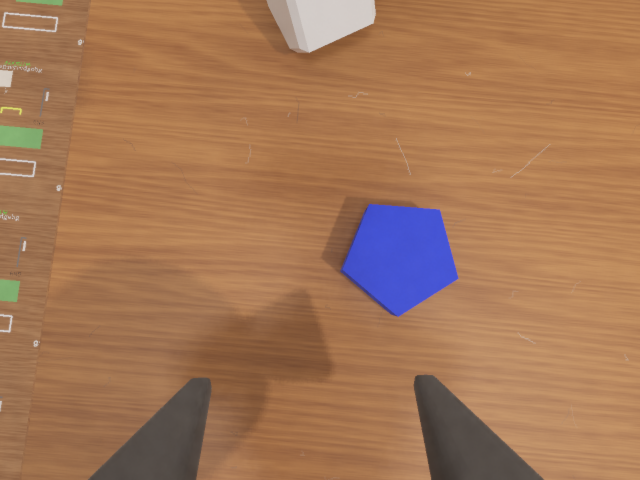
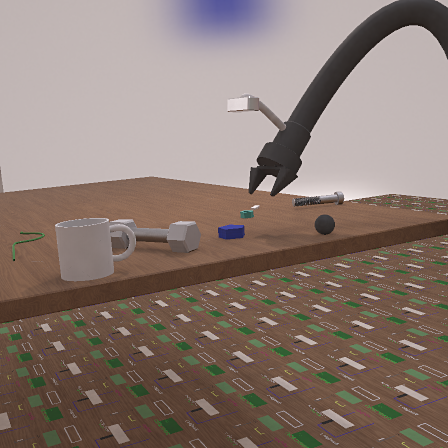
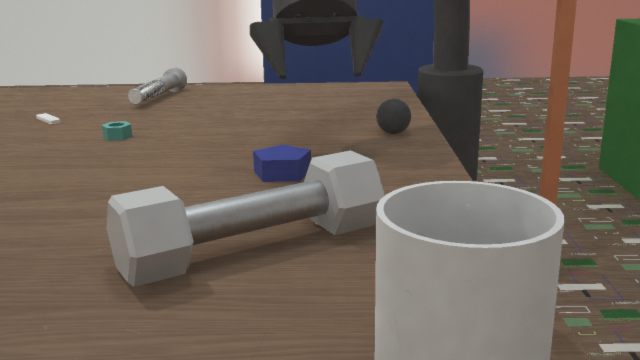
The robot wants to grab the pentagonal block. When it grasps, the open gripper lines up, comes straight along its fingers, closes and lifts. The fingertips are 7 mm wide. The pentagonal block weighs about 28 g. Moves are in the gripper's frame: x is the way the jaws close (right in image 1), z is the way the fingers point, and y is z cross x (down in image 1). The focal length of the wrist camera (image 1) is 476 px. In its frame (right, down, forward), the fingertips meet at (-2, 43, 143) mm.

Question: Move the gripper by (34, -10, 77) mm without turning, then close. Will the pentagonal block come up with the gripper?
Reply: No

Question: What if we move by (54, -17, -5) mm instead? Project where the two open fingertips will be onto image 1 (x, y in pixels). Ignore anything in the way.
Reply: (400, 355) and (620, 352)
